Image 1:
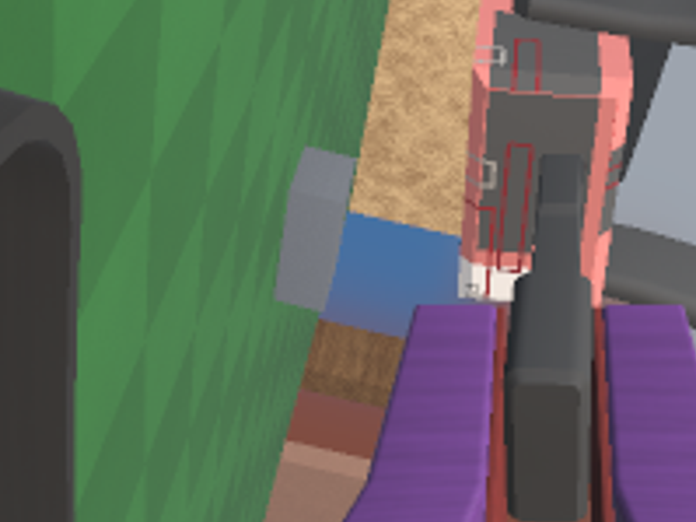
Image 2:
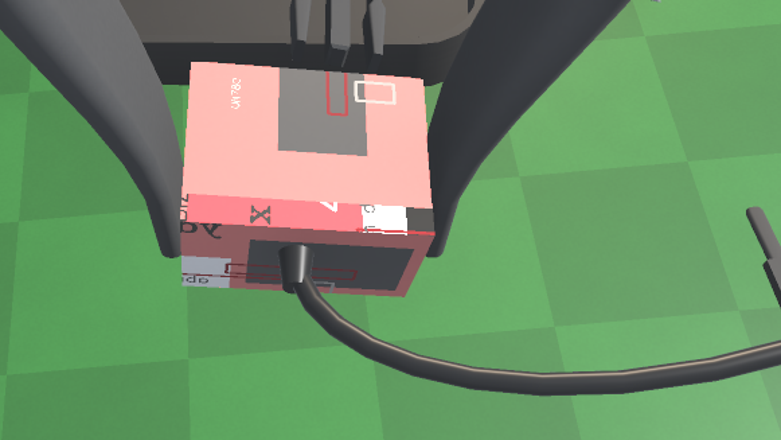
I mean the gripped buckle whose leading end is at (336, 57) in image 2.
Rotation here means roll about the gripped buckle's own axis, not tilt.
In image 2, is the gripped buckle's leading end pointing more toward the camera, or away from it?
Toward
